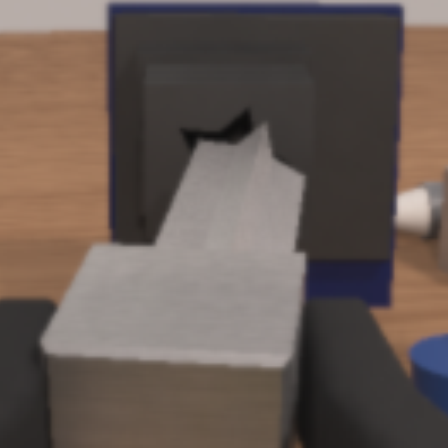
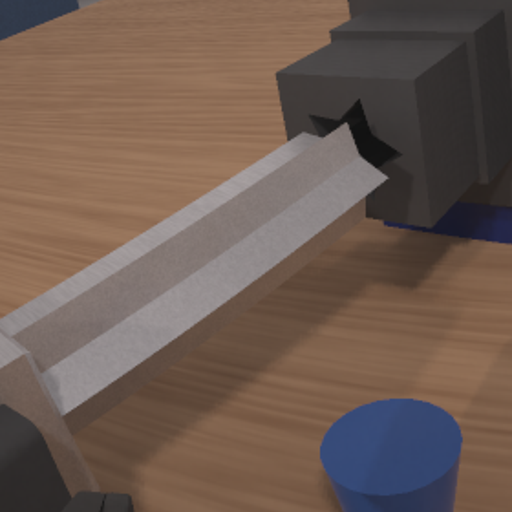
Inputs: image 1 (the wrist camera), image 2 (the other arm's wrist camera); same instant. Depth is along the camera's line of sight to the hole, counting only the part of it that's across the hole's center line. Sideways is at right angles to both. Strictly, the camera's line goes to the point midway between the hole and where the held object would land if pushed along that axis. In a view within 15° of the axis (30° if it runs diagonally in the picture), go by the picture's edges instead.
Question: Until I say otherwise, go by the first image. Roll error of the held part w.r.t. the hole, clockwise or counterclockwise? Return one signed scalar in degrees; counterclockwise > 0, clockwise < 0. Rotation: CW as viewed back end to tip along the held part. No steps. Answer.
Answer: 0
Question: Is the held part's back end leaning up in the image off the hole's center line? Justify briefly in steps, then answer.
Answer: Tip at [246, 174]
50 mm back along its center line: [217, 276]
If it were straight, that would be at [262, 256]
The difference has a component of 21.1 px down in the image
At about 6.23 px/mm, that's 21.1 / 6.23 = 3.4 mm
Its back end leans asin(3.4 / 50) = 4° that way, so its tip points up in the image
Answer: no
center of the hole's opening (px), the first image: [229, 163]
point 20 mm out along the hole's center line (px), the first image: [233, 190]
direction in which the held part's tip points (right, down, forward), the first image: [0.13, -0.35, 0.93]
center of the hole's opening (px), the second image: [351, 149]
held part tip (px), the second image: [343, 168]
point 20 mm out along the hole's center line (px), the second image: [294, 192]
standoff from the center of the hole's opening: 7.9 mm
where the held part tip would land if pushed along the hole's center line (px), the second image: [364, 151]
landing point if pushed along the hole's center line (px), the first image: [244, 164]
